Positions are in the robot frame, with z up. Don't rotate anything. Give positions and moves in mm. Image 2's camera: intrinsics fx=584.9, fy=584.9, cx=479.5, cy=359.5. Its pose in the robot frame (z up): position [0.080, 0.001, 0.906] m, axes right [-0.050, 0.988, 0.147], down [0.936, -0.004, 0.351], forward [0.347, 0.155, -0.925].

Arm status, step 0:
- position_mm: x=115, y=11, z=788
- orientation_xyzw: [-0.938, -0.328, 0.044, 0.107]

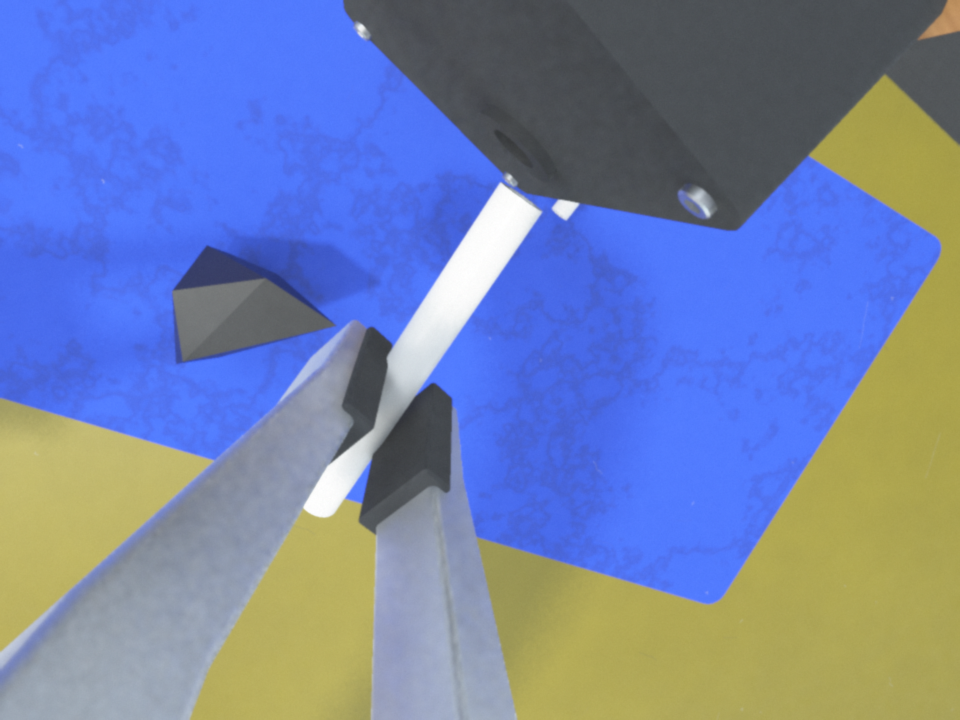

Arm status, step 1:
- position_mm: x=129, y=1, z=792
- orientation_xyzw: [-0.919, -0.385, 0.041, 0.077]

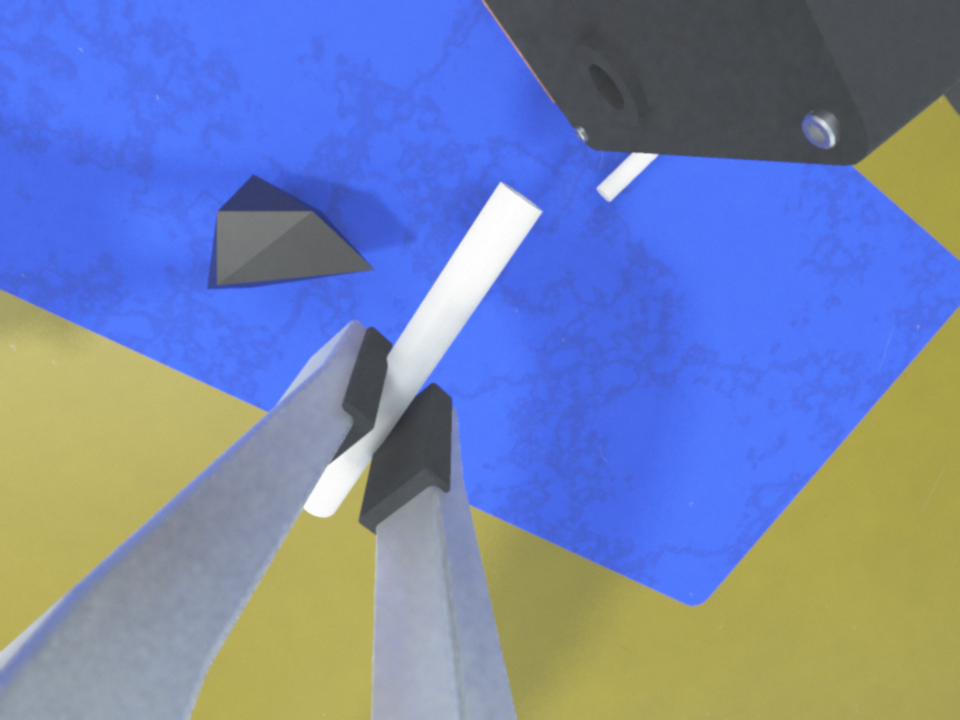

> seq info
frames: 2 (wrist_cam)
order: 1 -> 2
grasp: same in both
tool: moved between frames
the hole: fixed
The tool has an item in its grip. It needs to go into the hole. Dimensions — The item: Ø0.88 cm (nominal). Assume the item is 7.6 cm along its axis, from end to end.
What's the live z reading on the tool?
792 mm
